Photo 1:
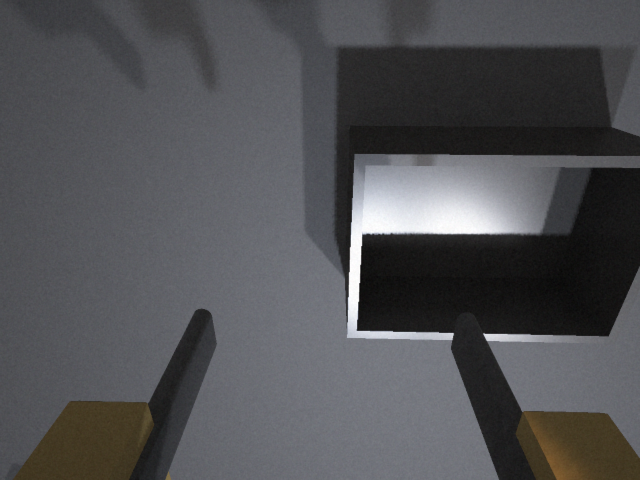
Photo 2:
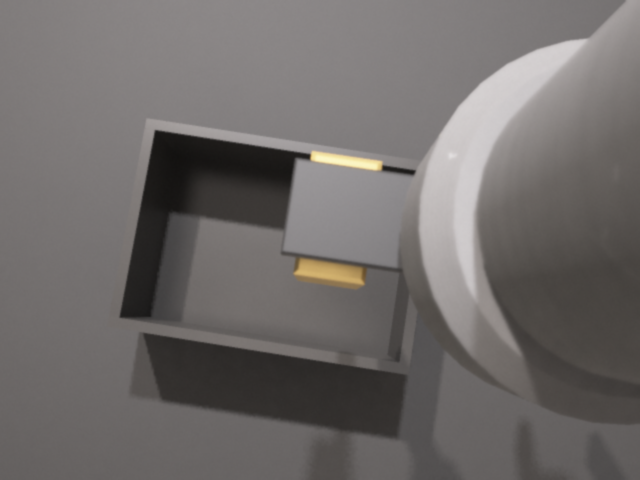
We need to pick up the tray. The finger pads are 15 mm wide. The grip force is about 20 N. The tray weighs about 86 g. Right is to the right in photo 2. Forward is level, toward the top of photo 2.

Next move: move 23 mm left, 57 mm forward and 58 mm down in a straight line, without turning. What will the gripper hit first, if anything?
The tray
